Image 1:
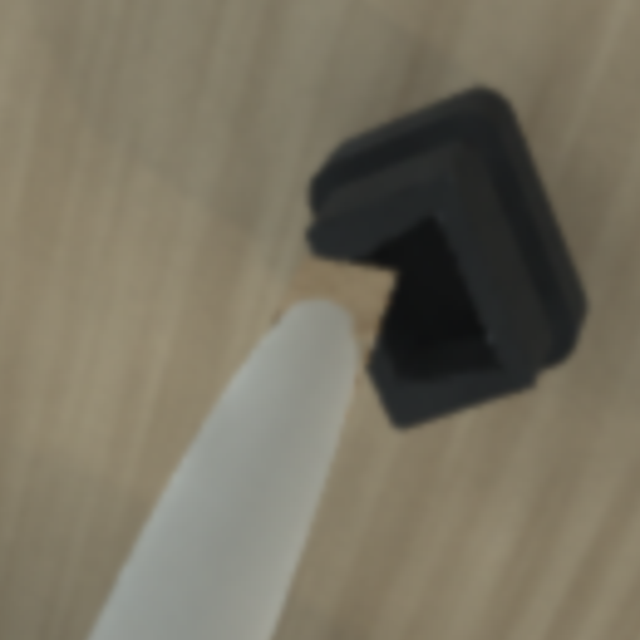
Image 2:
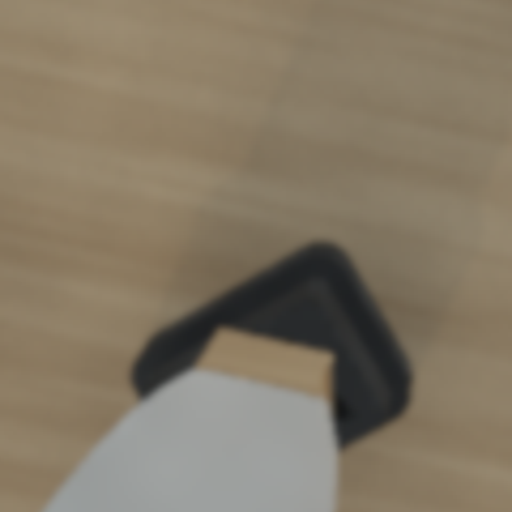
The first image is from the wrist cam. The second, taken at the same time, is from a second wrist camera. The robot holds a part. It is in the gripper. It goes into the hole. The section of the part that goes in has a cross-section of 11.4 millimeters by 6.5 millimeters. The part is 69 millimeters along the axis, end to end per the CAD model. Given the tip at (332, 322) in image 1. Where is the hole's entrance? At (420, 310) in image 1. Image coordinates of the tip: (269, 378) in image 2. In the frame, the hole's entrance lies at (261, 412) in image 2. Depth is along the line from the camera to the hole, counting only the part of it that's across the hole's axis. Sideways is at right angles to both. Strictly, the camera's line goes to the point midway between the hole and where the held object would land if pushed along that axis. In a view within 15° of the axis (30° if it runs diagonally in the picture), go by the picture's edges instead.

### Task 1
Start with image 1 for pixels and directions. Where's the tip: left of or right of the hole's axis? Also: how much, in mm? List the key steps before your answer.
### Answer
Tip at (332, 322), hole at (420, 310)
Gap along the axis ≈ 8.1 mm
Pushed straight in, it lands at (357, 281)
Its miss has a component of 68.7 px left
Scale that way ≈ 13.13 px/mm
Offset = 68.7 / 13.13 = 5.2 mm
=> left, 5.2 mm

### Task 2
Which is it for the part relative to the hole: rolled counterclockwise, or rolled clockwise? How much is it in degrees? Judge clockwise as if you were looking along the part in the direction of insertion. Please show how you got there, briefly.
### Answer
Across its tip, its midline runs from (292, 308) to (372, 337)
Matched to the hole, that would run from (295, 336) to (369, 309)
So it's rolled about 42° clockwise
=> clockwise, 42 deg

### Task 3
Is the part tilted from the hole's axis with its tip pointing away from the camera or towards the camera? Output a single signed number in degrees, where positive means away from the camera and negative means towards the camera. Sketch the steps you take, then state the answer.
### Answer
If it were straight, the part would be seen about 27° from end-on
It's seen about 29° from end-on
Its rear end leans 29 - 27 = 2° away from the camera, so its tip points towards the camera
=> -2

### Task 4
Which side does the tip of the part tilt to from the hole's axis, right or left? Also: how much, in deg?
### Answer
left, 3 deg
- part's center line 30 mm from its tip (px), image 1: (228, 549)
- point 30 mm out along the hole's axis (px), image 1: (324, 493)
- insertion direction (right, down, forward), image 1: [0.26, -0.57, 0.78]
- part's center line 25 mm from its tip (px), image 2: (213, 491)
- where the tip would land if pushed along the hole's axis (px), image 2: (277, 353)
